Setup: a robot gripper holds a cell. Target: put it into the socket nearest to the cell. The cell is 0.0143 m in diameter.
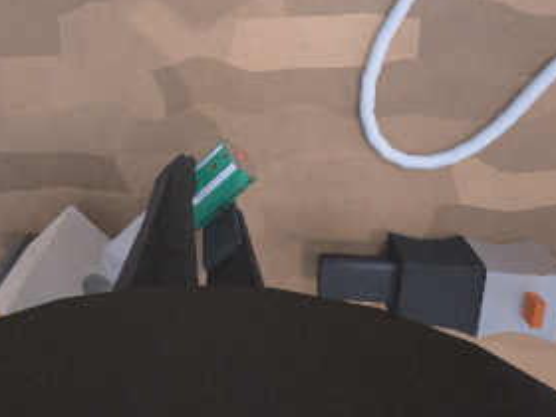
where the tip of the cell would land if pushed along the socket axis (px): (97, 286)
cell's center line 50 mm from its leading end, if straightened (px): (241, 159)
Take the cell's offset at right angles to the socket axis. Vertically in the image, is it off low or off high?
High
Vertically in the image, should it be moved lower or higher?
Lower
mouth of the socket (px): (105, 292)
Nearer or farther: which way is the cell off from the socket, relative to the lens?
Nearer
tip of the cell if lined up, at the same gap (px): (127, 273)
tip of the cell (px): (119, 267)
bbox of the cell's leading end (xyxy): [101, 246, 137, 289]
